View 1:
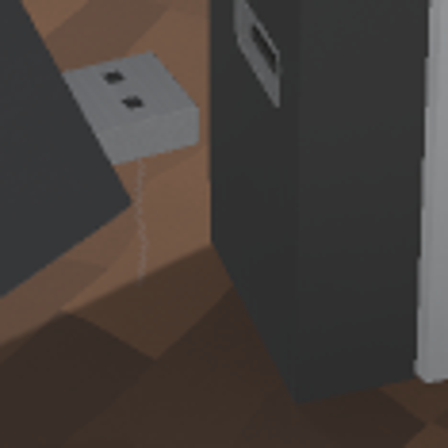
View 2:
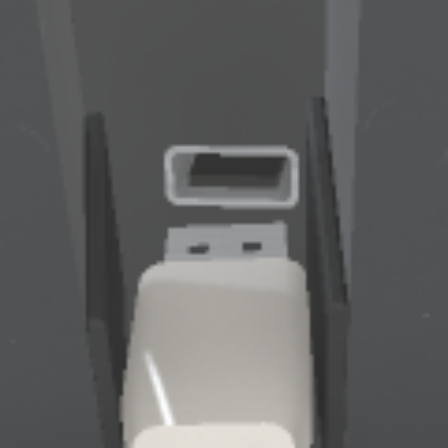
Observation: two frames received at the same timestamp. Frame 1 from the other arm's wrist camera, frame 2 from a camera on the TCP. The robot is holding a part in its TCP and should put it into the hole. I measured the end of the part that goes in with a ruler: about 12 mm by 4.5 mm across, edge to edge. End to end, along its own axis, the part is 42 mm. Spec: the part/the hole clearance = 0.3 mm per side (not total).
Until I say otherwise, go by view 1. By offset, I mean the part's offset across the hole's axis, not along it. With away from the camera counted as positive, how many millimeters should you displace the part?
-1.3 mm

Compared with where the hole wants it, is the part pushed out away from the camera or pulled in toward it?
Pushed out

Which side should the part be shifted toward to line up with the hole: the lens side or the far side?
the lens side

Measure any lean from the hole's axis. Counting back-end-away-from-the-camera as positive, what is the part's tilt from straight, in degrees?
-5 degrees

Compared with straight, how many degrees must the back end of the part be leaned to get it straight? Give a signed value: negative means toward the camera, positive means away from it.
+5°

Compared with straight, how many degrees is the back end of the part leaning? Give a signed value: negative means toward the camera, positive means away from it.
-5°

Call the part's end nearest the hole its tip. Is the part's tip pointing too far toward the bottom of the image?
No

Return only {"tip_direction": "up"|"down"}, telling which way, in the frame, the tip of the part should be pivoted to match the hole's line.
{"tip_direction": "down"}

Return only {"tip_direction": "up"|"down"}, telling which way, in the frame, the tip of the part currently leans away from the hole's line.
{"tip_direction": "up"}

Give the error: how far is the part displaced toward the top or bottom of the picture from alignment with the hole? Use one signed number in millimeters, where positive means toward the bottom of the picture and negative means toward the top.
+3.3 mm

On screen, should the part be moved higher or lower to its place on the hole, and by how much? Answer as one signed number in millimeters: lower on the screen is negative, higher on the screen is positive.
+3.3 mm
